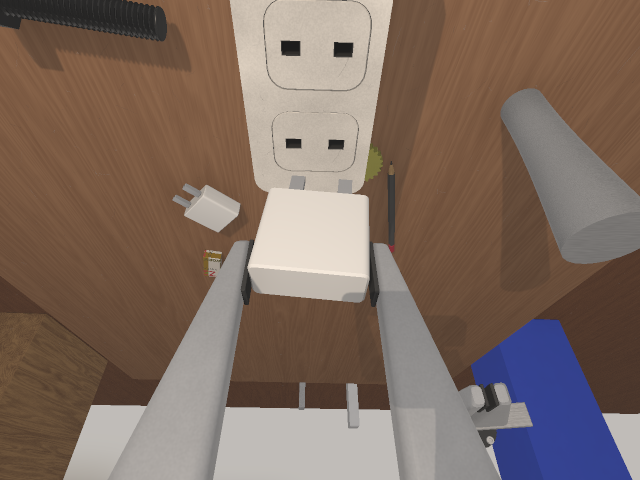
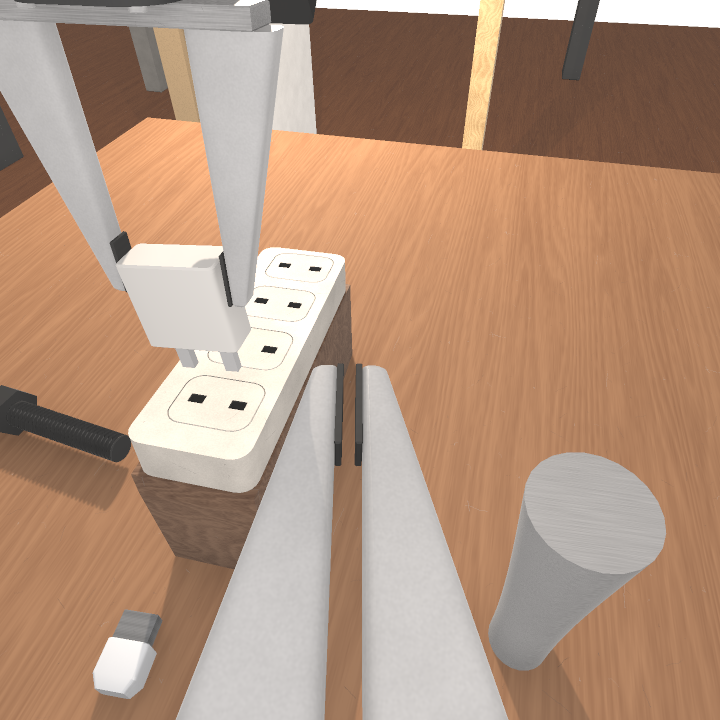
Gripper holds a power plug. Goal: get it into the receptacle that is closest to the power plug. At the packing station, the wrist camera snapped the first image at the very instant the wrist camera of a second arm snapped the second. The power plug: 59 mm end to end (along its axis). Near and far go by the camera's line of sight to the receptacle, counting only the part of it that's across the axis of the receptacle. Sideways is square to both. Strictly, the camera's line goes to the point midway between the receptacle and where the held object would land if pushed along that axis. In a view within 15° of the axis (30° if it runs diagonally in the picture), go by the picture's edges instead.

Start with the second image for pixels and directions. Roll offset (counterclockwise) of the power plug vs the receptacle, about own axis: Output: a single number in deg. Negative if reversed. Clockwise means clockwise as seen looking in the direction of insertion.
0
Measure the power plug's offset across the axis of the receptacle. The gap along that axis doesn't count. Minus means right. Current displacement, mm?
-1 mm
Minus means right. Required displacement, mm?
1 mm
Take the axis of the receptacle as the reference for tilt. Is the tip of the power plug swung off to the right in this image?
Yes.
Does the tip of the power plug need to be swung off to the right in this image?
No.
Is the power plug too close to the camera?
Yes.
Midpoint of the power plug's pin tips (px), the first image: [321, 180]
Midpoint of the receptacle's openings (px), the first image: [314, 144]
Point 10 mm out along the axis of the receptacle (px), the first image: [314, 155]
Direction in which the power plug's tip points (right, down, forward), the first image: [0.09, -0.75, 0.65]
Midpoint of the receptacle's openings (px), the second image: [217, 401]
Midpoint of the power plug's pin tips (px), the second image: [212, 367]
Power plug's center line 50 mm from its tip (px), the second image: [178, 274]
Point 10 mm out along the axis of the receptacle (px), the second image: [213, 387]
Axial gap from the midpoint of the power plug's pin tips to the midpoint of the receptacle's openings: 26 mm
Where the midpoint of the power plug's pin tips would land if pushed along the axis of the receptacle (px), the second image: [221, 406]
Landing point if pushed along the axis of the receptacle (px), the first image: [321, 149]
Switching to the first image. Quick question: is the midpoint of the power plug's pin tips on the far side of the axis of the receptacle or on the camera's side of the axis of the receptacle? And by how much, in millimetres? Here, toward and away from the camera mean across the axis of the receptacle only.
Far side, 3 mm
